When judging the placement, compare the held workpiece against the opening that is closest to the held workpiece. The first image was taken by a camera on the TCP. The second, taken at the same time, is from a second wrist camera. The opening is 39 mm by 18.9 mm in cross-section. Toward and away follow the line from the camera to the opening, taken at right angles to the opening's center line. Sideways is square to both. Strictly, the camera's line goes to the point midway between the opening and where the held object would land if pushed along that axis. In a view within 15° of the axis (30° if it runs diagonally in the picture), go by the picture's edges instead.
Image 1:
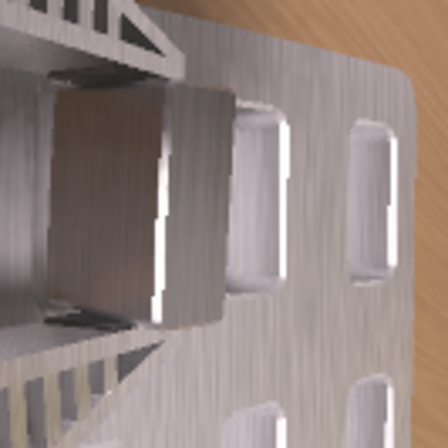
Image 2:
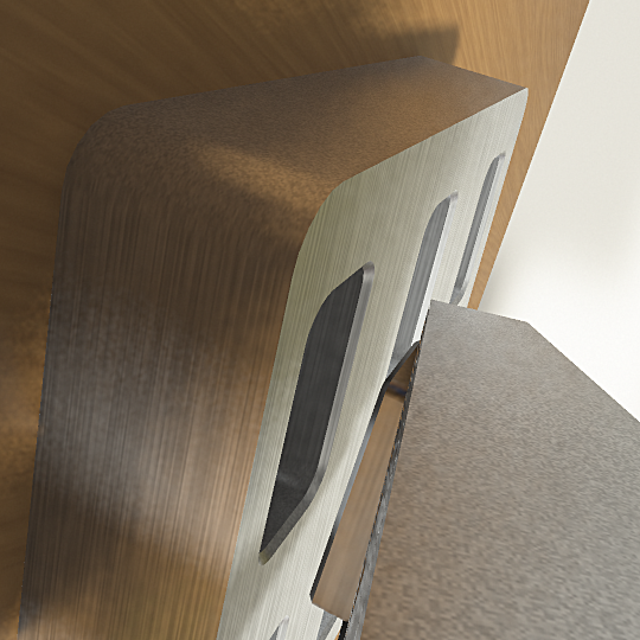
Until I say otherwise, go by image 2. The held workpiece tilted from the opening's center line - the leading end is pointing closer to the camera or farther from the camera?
Closer
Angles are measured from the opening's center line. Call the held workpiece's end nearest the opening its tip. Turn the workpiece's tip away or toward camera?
away
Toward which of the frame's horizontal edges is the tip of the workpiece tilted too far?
Toward the top edge
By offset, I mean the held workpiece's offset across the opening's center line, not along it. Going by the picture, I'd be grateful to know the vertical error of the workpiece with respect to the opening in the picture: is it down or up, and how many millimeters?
Down, 4.3 mm
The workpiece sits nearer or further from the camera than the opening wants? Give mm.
Nearer, 5.9 mm.
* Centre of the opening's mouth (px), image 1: (83, 196)
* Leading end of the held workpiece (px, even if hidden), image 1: (81, 195)
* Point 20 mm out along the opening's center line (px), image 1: (159, 195)
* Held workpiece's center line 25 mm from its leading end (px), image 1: (190, 205)
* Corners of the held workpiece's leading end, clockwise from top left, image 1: (56, 90), (117, 97), (107, 293), (47, 298)
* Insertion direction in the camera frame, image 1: [-0.79, -0.02, 0.62]
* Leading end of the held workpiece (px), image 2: (362, 468)
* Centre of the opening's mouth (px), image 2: (318, 411)
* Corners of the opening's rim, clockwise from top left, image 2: (316, 310), (375, 261), (320, 487), (258, 570)
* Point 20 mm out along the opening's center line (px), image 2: (456, 468)
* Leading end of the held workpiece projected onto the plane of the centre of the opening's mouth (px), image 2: (293, 439)
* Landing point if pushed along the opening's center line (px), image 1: (48, 195)
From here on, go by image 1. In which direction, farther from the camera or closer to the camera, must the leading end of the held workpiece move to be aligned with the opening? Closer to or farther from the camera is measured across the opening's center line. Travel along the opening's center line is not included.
Farther
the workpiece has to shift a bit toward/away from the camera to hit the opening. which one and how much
away, 7.3 mm
